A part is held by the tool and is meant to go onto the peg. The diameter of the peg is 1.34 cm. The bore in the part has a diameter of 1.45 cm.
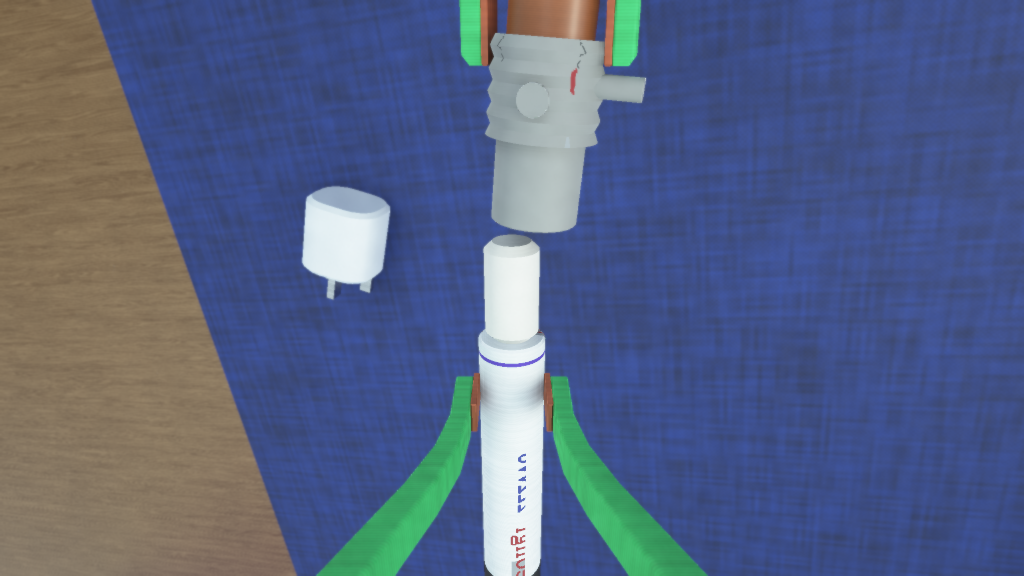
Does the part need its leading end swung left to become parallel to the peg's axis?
No

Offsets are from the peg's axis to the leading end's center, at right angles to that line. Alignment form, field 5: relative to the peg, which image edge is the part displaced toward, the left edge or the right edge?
Right edge

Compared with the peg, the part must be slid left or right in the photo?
Left

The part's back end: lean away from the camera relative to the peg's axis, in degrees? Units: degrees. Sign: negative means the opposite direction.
-1

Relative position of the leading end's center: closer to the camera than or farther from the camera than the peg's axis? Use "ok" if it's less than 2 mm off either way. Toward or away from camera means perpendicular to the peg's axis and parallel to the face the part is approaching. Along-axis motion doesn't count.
ok
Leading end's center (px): [533, 219]
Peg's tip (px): [511, 240]
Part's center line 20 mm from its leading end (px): [541, 131]
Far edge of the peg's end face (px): [512, 234]
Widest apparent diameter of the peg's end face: 39 px
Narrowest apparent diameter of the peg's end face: 12 px
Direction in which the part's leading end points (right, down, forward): [-0.07, 0.91, 0.40]
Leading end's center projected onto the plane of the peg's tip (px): [533, 242]
